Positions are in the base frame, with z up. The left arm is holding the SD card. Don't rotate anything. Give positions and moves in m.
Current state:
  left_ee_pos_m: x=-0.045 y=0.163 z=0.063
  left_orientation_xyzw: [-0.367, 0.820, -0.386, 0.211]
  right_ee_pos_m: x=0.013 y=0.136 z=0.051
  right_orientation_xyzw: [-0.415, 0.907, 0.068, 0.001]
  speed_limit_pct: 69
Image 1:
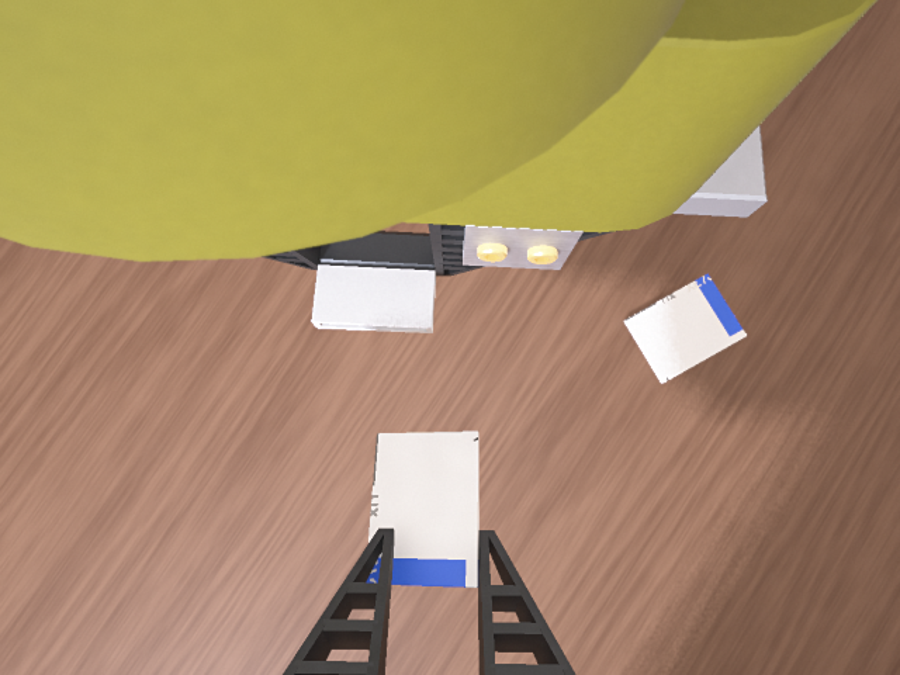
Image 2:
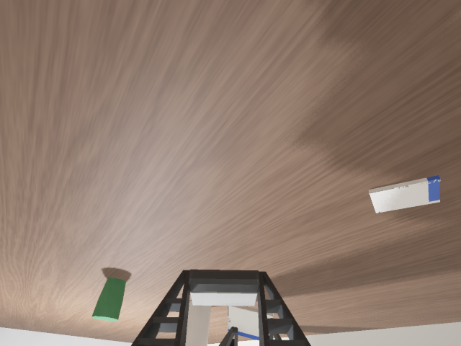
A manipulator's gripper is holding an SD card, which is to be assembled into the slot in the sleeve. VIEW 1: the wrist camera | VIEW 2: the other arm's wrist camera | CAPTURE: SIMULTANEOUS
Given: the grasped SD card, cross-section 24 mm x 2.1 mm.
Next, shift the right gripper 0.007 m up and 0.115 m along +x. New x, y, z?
x=0.128 y=0.136 z=0.058

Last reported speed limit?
69%
